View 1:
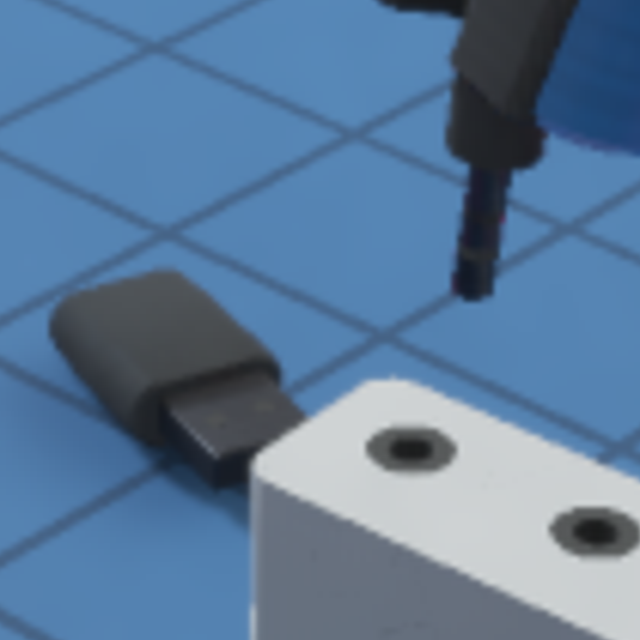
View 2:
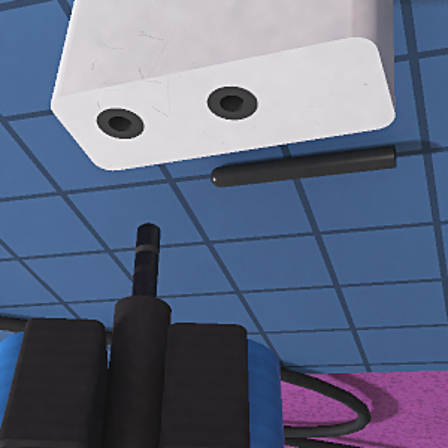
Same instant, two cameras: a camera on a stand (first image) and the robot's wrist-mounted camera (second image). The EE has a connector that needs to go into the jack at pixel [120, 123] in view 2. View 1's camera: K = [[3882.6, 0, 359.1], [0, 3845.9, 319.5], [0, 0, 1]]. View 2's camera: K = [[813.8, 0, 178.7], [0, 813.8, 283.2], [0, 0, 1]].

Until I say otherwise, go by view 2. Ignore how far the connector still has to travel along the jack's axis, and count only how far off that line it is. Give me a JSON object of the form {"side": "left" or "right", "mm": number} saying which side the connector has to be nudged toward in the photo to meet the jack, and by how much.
{"side": "left", "mm": 6.9}
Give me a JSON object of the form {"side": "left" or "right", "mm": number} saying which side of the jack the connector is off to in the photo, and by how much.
{"side": "right", "mm": 6.9}
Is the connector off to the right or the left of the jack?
It's off to the right.
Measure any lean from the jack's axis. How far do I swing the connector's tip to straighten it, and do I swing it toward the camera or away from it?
4°, toward the camera
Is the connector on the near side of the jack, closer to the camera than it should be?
Yes
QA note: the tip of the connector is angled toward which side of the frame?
Left
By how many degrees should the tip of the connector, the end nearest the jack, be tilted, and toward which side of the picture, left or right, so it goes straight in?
3° to the right
